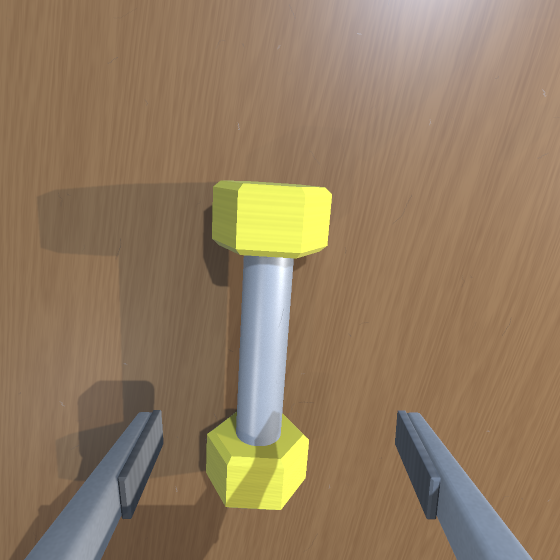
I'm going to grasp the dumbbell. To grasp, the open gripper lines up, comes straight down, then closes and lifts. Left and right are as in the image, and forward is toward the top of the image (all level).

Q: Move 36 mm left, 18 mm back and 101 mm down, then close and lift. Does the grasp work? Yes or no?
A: No
